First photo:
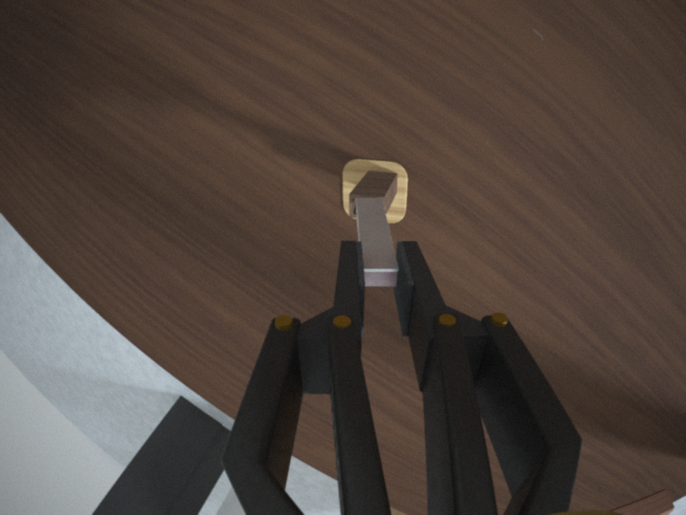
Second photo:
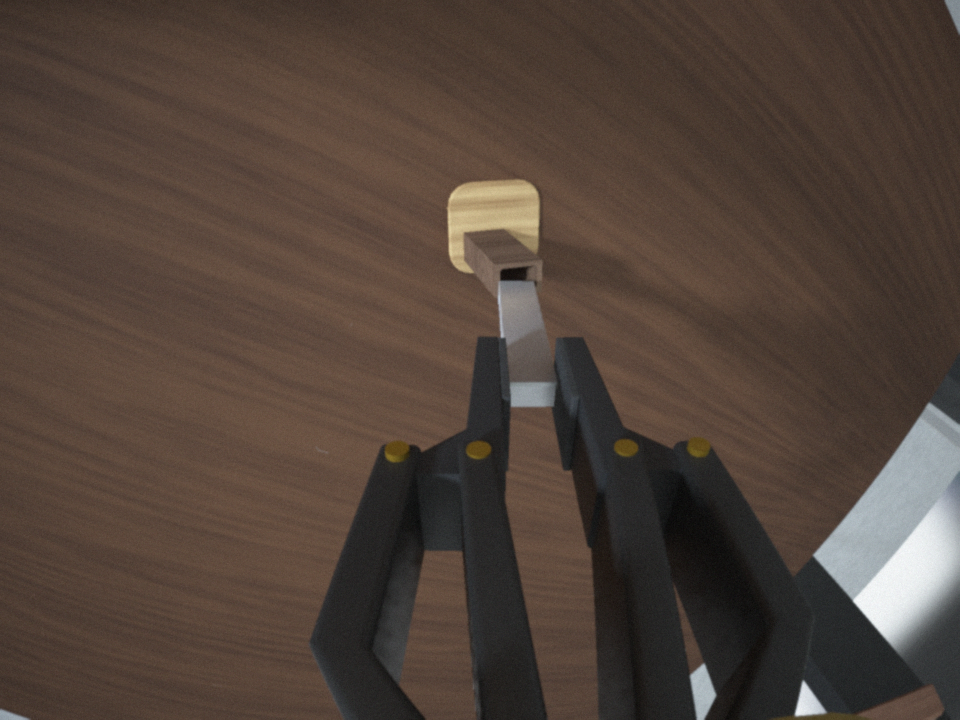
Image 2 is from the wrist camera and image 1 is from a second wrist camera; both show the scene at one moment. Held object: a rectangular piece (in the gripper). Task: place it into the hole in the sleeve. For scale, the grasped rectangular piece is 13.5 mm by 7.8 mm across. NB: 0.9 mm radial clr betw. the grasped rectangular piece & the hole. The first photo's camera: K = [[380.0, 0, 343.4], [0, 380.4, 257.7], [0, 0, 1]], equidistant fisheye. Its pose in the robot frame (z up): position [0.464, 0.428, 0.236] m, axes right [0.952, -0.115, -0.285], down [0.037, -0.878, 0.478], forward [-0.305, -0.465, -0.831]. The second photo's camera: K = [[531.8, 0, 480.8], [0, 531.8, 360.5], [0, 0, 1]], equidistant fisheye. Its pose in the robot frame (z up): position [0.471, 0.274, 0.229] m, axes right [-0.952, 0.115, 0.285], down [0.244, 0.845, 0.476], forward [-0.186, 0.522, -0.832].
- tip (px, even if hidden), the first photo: (368, 203)
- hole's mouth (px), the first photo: (366, 207)
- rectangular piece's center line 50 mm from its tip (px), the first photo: (375, 248)
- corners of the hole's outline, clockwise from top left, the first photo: (352, 197), (380, 200), (379, 217), (352, 214)
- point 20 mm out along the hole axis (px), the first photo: (356, 221)
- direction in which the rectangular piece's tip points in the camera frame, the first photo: [0.00, -0.50, 0.87]
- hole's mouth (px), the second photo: (518, 278)
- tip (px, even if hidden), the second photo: (516, 289)
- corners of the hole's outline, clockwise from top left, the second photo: (499, 269), (537, 265), (536, 288), (499, 292)
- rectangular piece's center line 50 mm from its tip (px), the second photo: (525, 353)
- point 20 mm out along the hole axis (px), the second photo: (538, 298)
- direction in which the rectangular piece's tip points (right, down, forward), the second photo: [0.00, -0.50, 0.87]
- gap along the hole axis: 2.8 mm
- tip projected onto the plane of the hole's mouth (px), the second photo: (513, 287)
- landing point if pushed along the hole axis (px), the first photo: (370, 202)
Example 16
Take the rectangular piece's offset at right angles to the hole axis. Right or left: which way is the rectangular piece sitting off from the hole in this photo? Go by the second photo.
left
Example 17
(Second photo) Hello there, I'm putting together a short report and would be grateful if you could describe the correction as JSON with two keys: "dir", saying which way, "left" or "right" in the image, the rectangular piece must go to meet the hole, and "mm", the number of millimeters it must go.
{"dir": "right", "mm": 2.1}
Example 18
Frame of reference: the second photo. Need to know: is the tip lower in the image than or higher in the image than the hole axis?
lower
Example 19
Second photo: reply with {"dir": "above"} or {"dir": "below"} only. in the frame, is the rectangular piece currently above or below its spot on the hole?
{"dir": "below"}
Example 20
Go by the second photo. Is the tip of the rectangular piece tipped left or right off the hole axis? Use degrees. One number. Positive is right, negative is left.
17
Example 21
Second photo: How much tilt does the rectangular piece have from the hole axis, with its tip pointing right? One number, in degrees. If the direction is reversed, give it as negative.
17
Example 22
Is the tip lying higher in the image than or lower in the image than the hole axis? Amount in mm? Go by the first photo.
higher, 3.3 mm
